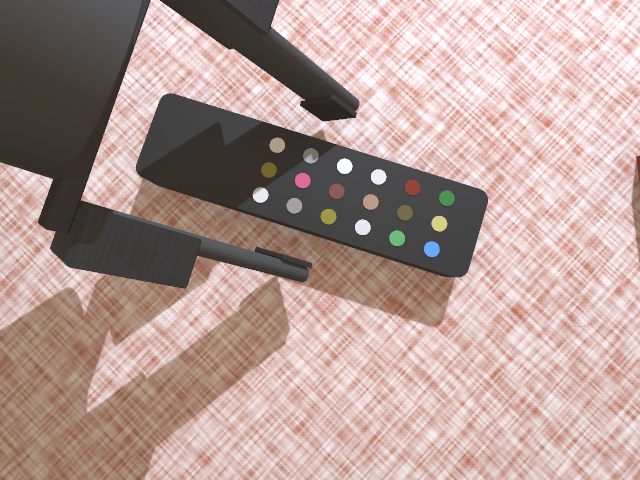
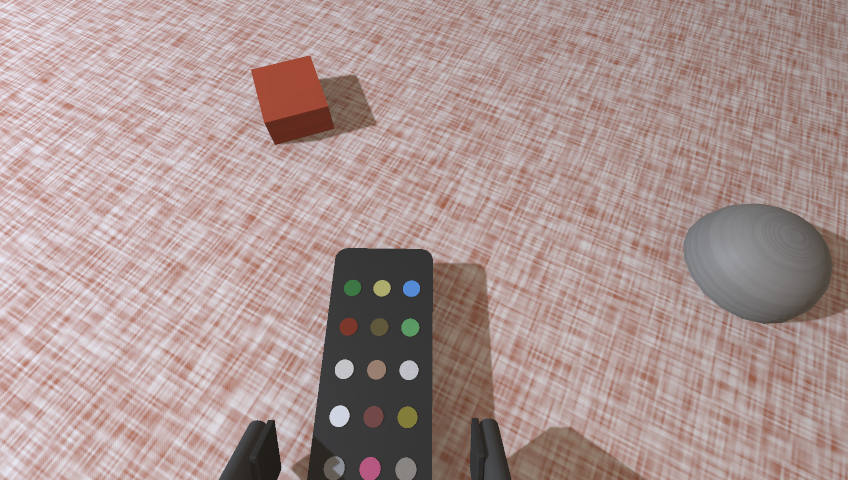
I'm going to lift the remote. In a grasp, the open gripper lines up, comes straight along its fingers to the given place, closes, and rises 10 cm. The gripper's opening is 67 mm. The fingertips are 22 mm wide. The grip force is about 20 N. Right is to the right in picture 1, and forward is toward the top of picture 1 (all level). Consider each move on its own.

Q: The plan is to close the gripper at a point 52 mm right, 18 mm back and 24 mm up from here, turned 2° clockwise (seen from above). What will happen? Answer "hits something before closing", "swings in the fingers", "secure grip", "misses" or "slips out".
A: misses

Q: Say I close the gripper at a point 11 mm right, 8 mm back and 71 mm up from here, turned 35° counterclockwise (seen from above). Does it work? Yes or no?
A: No

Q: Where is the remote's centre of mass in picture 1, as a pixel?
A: (311, 187)
